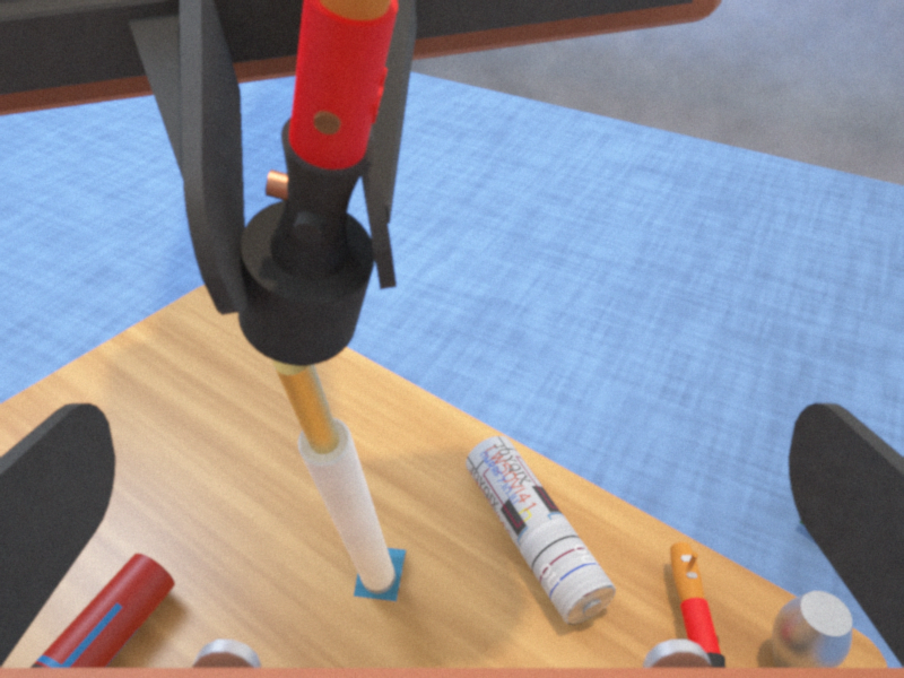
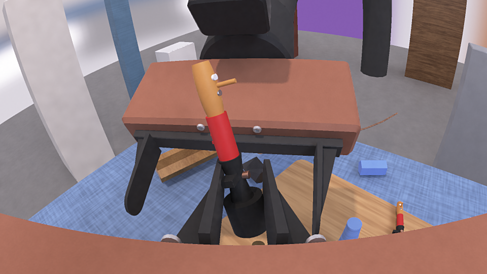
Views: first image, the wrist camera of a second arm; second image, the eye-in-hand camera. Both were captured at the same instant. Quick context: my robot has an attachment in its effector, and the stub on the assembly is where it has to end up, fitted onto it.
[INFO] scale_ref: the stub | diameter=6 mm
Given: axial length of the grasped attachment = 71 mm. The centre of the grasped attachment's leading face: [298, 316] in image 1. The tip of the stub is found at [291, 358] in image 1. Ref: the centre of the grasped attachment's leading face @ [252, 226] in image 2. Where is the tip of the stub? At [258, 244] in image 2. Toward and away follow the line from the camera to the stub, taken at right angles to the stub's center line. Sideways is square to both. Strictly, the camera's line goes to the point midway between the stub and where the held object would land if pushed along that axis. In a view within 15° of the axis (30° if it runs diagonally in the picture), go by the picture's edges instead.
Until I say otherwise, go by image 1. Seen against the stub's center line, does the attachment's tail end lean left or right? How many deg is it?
15° right
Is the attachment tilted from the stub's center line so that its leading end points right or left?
Left
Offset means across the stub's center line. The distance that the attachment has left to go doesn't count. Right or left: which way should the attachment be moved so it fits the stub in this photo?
left
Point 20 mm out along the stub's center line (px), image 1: [262, 284]
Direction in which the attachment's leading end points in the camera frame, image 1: [-0.26, 0.52, 0.81]
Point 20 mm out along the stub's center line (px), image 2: [259, 209]
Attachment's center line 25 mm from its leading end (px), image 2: [235, 177]
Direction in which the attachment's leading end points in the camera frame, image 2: [0.27, 0.92, 0.27]
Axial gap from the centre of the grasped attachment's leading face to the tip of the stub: 11 mm
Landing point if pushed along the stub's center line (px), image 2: [251, 244]
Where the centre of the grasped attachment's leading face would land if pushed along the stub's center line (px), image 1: [311, 354]
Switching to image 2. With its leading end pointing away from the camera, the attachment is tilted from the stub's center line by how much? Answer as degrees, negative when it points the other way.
0
